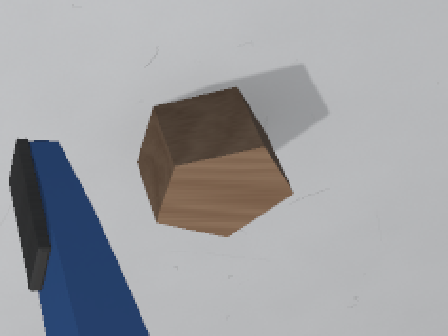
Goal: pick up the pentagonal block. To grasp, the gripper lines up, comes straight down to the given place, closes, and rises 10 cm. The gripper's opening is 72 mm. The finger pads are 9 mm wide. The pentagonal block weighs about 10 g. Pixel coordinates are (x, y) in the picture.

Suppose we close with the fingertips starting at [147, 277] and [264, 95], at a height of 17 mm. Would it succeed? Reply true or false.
true
